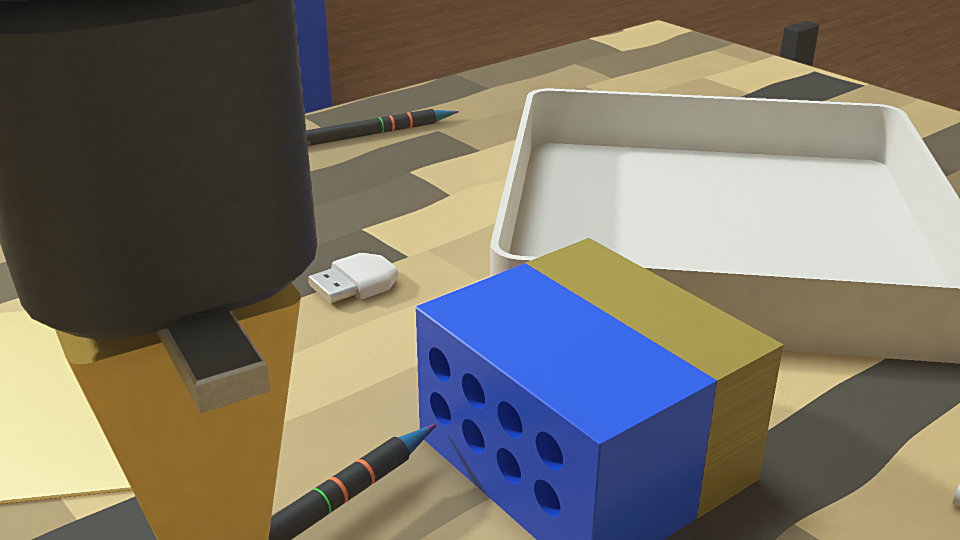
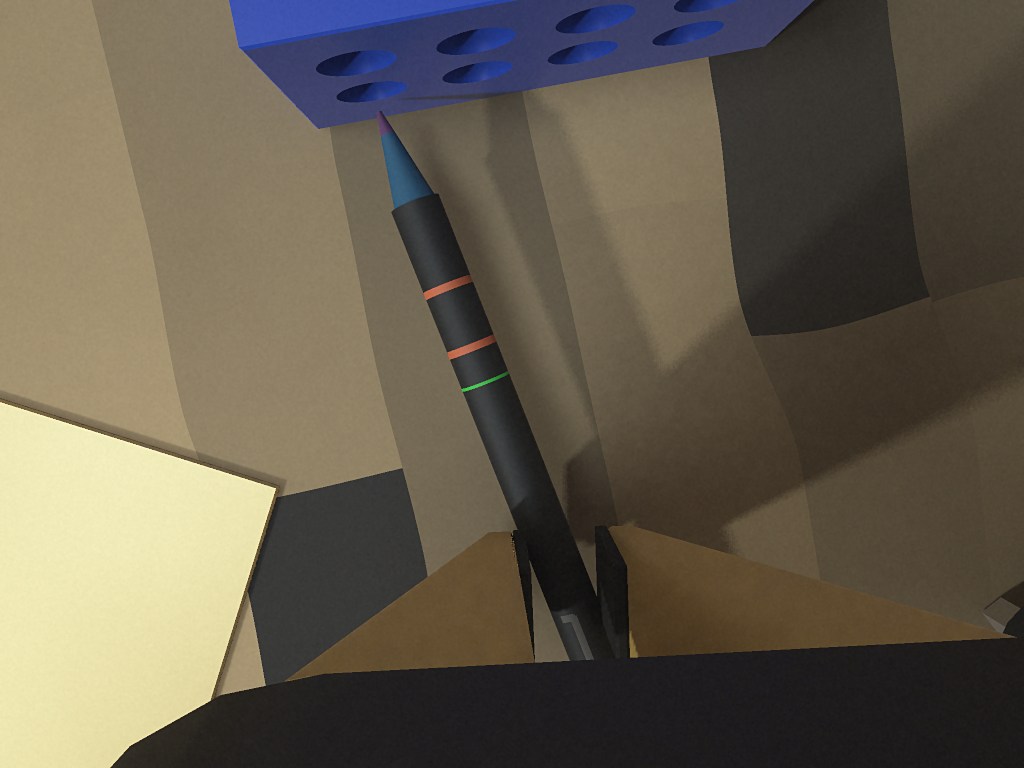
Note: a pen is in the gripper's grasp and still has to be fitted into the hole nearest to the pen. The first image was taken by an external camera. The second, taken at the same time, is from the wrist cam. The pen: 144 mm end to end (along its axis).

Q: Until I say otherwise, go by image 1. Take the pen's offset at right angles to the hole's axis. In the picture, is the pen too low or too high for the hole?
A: It's too low in the picture.
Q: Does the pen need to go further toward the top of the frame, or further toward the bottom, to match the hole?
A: Further toward the top
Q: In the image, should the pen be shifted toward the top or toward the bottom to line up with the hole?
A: Toward the top
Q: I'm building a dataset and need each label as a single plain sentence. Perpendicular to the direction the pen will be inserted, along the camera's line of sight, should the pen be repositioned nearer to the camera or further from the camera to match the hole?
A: It should be repositioned nearer to the camera.
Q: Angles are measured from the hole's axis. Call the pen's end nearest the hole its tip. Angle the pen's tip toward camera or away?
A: toward
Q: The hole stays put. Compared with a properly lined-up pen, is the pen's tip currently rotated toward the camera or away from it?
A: The tip is rotated 8° away from the camera.
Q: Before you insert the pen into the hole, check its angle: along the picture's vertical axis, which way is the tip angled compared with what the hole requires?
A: Up
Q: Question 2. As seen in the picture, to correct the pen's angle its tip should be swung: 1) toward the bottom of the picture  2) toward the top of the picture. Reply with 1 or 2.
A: 1
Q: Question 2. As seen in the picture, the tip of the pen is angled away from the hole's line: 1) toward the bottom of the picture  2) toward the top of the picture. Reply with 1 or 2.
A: 2
